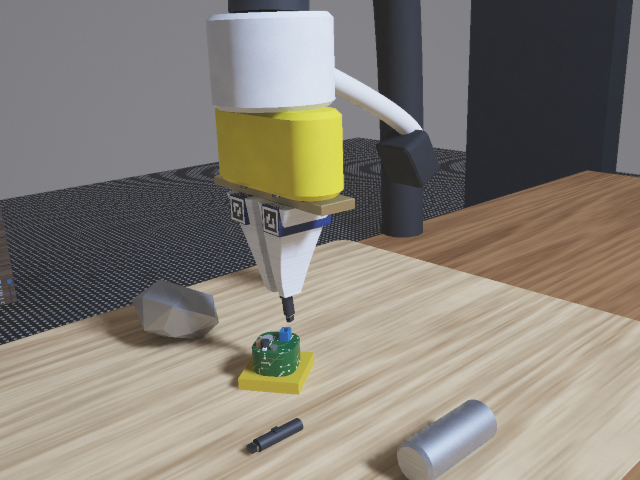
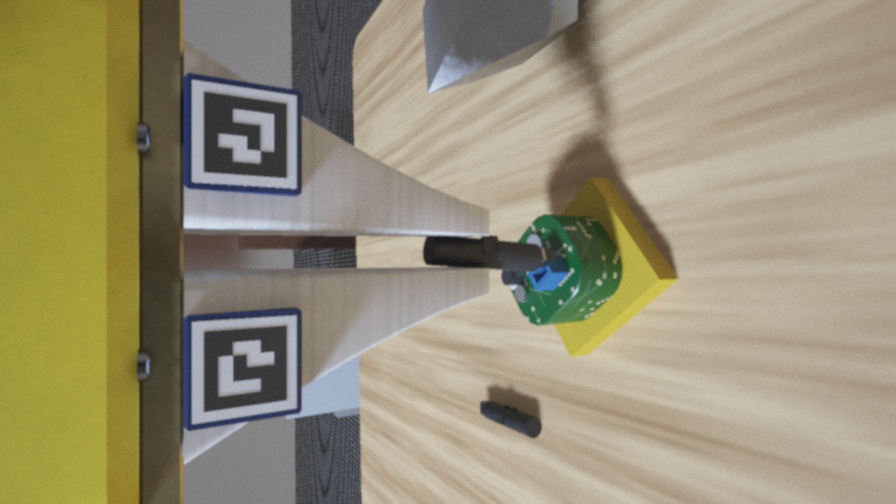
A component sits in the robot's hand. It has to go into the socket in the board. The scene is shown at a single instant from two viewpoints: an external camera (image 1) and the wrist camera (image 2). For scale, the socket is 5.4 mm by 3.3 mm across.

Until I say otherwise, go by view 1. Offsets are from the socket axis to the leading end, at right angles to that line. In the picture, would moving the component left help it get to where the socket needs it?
Yes
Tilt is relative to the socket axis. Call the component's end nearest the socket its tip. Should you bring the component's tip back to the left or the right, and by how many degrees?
The left, 5°
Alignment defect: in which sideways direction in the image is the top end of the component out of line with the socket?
Left
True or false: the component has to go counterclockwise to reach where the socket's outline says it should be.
True.
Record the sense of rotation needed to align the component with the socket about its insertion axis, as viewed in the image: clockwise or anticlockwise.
anticlockwise
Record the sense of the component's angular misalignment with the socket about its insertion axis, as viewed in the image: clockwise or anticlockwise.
clockwise
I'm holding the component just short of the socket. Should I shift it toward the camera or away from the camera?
I should shift it toward the camera.
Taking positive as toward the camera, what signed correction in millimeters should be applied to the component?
+7.4 mm
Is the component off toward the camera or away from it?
away
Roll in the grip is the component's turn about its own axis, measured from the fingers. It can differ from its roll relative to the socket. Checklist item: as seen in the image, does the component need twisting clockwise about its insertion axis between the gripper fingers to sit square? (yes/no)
Yes
